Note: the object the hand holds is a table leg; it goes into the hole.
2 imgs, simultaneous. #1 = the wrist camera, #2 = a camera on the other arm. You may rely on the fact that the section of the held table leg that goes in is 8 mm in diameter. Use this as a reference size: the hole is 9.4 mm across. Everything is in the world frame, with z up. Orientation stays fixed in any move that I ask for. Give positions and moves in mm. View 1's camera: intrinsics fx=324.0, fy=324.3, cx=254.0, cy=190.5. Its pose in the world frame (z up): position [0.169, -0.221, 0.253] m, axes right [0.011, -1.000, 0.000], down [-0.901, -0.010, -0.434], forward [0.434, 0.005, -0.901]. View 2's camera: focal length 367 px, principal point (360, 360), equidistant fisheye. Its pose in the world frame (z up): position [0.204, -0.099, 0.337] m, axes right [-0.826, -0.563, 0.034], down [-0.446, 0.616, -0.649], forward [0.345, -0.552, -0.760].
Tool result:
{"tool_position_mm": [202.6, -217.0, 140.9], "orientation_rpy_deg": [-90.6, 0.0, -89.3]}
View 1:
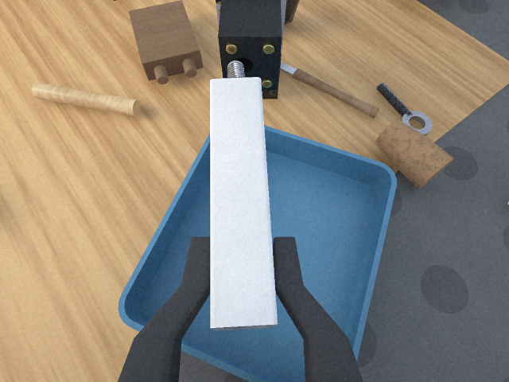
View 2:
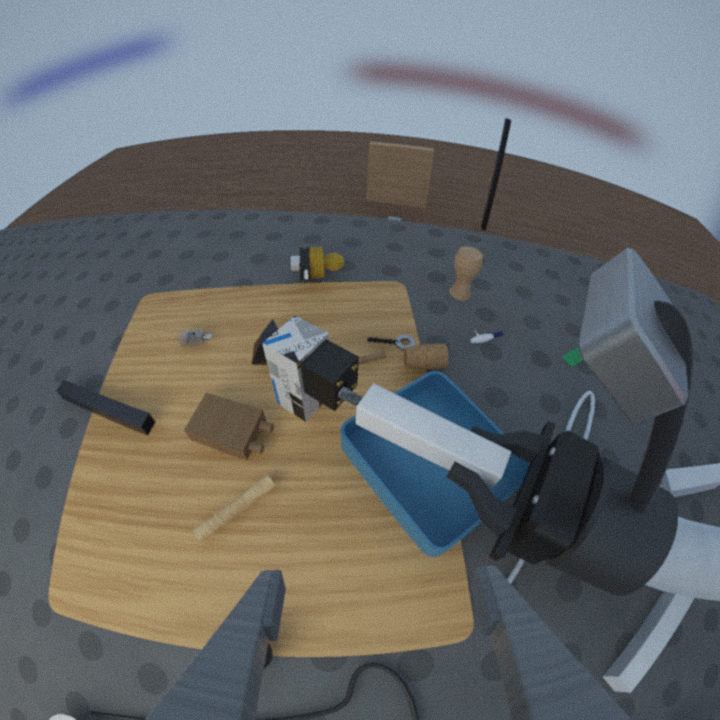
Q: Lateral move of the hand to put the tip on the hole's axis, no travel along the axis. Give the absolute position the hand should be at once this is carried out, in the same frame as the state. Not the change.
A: [202.6, -220.6, 140.9]
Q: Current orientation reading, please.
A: [-90.6, 0.0, -89.3]
